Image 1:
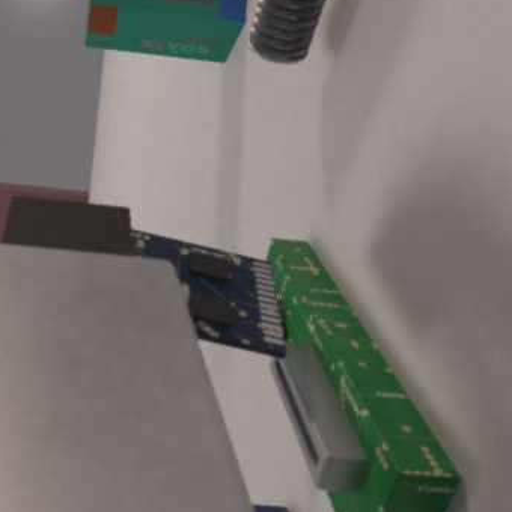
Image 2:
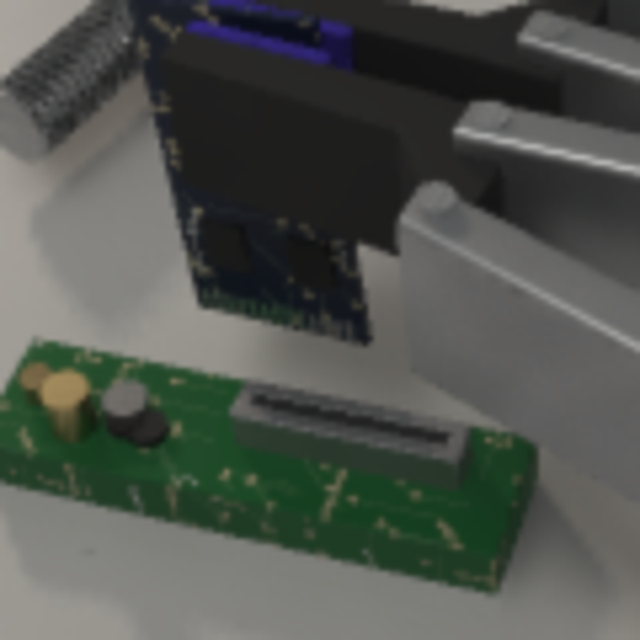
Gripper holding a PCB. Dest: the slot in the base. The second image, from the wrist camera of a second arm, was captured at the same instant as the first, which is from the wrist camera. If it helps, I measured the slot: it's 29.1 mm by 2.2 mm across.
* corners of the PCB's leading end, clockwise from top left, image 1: (271, 261), (287, 353), (284, 359), (268, 267)
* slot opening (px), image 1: (293, 406)
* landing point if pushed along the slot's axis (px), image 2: (285, 335)
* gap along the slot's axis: 2.5 mm
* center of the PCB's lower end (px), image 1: (277, 306)
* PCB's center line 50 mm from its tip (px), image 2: (224, 30)
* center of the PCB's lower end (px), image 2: (283, 323)
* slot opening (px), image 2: (349, 418)
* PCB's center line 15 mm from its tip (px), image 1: (202, 288)
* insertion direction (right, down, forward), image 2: [0.08, 0.64, 0.76]
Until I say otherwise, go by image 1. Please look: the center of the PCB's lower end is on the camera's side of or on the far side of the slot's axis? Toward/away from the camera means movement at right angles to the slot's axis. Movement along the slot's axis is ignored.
far side
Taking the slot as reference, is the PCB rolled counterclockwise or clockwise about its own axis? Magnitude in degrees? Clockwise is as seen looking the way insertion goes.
clockwise, 8 deg
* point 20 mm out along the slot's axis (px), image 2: (336, 321)
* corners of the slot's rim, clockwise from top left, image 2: (255, 392), (450, 432), (446, 444), (250, 404)
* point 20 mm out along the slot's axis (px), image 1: (186, 397)
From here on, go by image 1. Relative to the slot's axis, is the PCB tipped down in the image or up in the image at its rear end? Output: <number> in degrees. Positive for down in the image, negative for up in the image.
-8
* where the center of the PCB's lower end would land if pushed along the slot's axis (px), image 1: (289, 307)
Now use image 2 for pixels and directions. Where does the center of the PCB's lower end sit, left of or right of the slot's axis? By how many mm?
left, 7.3 mm
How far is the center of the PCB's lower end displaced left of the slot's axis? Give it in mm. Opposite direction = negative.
7.3
